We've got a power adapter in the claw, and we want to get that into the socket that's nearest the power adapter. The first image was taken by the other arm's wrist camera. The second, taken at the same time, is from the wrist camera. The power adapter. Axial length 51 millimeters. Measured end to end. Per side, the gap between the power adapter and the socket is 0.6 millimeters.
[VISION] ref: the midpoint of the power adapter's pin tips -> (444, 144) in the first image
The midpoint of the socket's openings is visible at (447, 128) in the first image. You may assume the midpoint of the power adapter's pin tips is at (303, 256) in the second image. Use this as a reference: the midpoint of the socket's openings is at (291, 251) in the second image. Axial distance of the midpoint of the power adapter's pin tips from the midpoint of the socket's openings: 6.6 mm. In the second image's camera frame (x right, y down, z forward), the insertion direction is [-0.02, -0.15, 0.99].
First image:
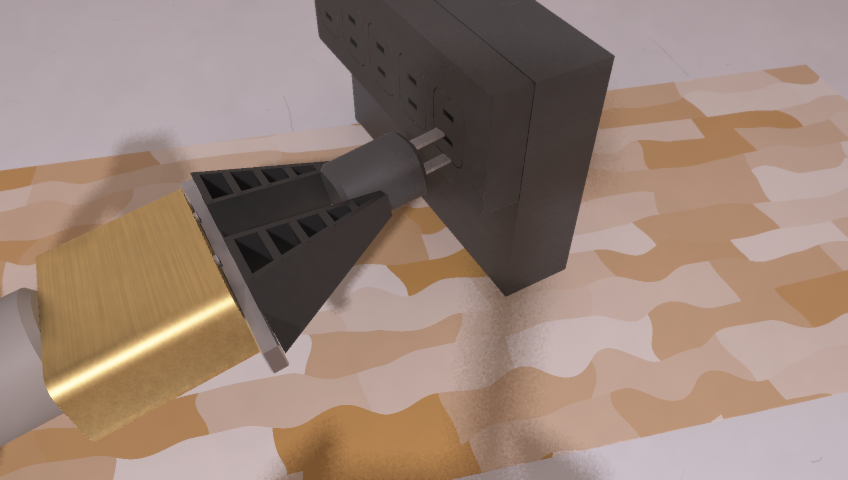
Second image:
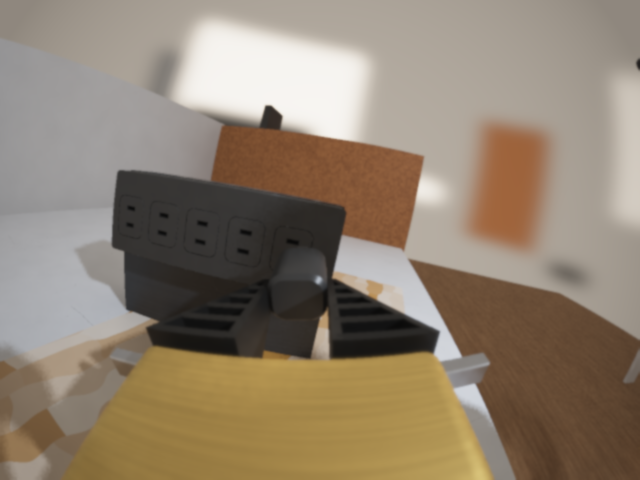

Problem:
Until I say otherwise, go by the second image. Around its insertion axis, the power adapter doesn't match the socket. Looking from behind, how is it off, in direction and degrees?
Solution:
Counter-clockwise by 13°
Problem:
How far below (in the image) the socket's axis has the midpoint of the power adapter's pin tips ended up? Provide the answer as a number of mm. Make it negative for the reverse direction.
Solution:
1.8
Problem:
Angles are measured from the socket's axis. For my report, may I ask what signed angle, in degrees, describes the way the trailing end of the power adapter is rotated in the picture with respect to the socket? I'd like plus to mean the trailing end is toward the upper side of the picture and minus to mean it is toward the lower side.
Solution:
-8°
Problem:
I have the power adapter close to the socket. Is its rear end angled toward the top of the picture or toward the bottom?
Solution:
Bottom
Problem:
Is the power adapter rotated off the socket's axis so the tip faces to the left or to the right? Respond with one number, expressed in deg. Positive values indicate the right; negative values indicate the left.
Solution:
1
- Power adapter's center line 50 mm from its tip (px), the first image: (337, 198)
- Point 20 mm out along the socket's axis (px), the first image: (406, 143)
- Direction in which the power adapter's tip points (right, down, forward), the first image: [0.86, -0.46, 0.24]
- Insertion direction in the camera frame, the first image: [0.87, -0.36, 0.35]
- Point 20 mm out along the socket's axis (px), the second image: (288, 259)
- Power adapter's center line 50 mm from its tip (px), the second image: (297, 299)
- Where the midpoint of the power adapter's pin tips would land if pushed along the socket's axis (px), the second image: (303, 254)
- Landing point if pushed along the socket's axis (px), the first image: (458, 139)
